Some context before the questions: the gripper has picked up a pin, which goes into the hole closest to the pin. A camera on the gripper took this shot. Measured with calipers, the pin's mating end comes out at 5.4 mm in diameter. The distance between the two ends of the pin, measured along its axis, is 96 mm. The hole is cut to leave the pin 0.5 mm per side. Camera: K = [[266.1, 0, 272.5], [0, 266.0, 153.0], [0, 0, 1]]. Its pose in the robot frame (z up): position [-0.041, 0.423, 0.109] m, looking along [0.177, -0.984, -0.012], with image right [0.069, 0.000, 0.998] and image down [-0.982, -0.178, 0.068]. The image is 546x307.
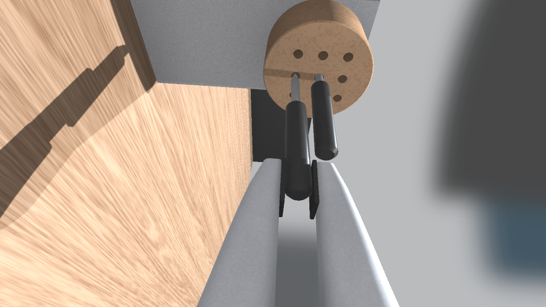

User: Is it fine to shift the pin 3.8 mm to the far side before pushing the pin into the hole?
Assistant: Yes. It's already straight, so go ahead.

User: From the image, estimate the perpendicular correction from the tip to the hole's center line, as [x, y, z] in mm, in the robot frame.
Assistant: [-2.0, -3.2, 0.8]

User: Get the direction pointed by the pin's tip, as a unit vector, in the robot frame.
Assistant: [0.84, -0.54, -0.02]

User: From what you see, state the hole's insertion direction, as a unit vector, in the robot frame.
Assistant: [0.85, -0.52, 0.00]
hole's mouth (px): [295, 76]
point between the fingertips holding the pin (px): [297, 167]
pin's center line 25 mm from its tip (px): [295, 96]
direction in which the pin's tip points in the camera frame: [0.04, -0.73, 0.68]
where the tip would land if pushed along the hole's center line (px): [294, 71]
